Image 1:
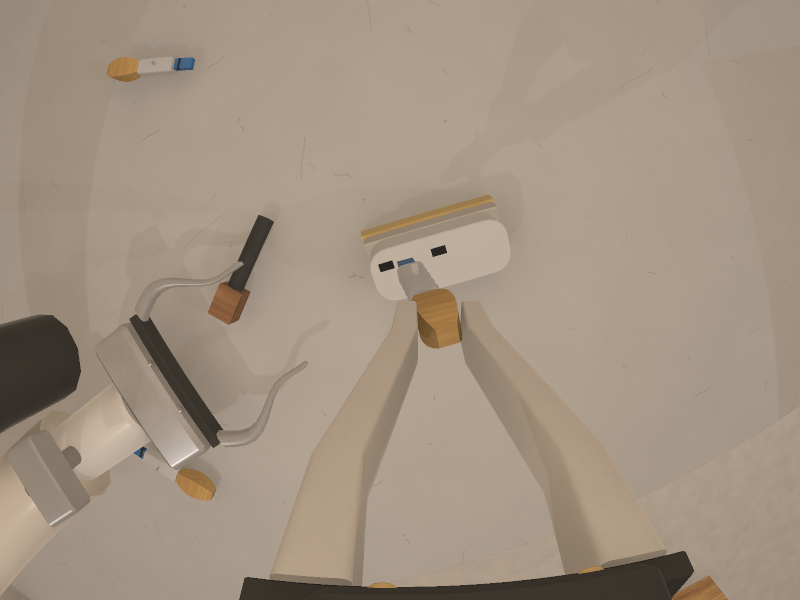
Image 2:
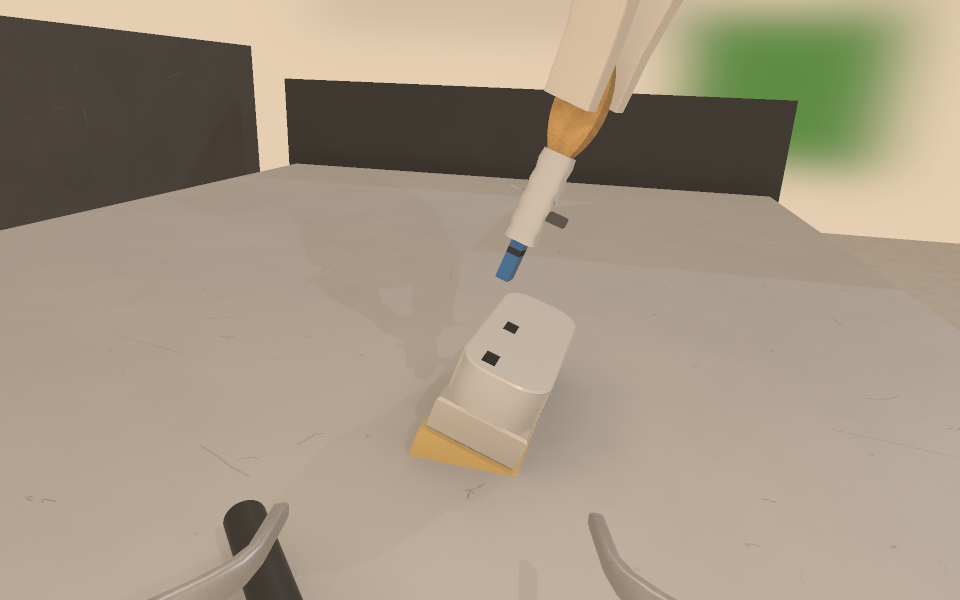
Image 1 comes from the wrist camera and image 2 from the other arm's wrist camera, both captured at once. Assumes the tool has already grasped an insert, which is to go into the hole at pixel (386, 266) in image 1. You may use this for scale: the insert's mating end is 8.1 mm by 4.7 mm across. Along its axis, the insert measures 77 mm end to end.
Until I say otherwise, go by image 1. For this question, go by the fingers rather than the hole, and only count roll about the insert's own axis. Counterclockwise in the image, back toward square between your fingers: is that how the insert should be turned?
No
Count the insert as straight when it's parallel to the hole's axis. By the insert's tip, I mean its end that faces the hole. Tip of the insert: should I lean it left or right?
Right.
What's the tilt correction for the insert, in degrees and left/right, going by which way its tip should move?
7° right
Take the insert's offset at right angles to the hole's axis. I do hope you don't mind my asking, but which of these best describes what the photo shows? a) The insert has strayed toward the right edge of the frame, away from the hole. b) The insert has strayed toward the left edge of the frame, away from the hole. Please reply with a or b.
a
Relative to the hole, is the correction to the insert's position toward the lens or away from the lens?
Away from the lens
